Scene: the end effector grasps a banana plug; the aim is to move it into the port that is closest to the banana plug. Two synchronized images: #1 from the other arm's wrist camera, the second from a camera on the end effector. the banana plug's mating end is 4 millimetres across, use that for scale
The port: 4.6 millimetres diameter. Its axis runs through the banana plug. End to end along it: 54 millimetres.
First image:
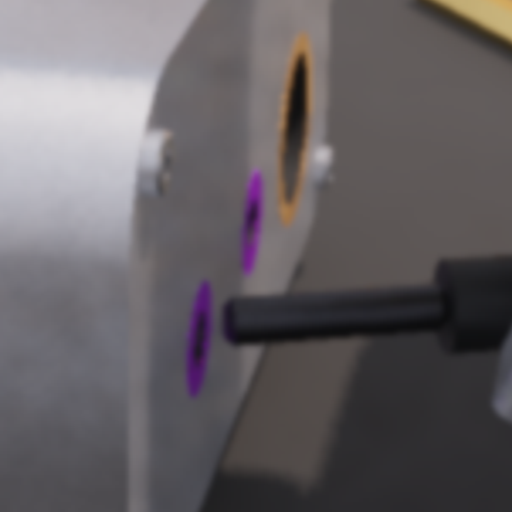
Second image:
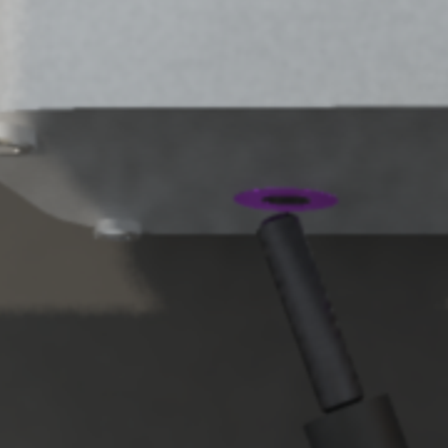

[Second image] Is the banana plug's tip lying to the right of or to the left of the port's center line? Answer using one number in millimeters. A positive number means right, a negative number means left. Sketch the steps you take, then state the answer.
Tip at x=275, y=218, port at x=286, y=199
Gap along the axis ≈ 2.1 mm
Pushed straight in, it lands at x=275, y=194
Its miss has a component of 10.5 px left
Scale that way ≈ 11.23 px/mm
Offset = 10.5 / 11.23 = 0.9 mm
Answer: -0.9
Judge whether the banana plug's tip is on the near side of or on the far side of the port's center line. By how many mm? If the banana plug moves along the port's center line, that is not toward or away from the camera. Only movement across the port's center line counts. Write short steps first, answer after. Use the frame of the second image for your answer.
The second image: tip at x=275, y=218, port at x=286, y=199
The first image: tip at x=224, y=322, port at x=199, y=338
Let g be the gap along the axis, d the offset away from the second image's camera, and s the offset to the right in the second image
s ≈ -0.9 mm
In the second image it looks 1.6 mm out along the axis: 0.98 g + 0.22 d = 1.6
In the first image it looks -1.4 mm across the axis (down is positive): 0.93 d - 0.37 s = -1.4
Solving: g = 2.1 mm, d = -1.9 mm
Answer: Near side, 1.9 mm
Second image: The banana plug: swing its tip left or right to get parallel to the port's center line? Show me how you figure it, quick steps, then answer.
Tip at x=275, y=218
20 mm back along its center line: x=353, y=431
If it were straight, that would be at x=271, y=446
The difference has a component of 81.3 px right
At about 11.65 px/mm, that's 81.3 / 11.65 = 7.0 mm
Its back end leans asin(7.0 / 20) = 20° that way, so its tip points left
Answer: Right
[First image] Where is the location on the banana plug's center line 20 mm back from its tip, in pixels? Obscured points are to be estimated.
x=467, y=304
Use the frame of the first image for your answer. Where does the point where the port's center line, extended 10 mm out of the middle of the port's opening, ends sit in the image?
x=323, y=348
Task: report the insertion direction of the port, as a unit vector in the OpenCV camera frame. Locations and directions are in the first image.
[-1.00, -0.08, 0.00]
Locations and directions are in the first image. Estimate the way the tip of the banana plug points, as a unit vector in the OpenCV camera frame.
[-0.94, 0.03, -0.33]
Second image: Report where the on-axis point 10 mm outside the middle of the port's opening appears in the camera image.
x=284, y=309
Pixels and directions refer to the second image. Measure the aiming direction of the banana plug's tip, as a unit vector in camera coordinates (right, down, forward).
[-0.35, -0.93, 0.13]
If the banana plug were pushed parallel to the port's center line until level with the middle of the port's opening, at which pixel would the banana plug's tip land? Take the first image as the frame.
x=197, y=320
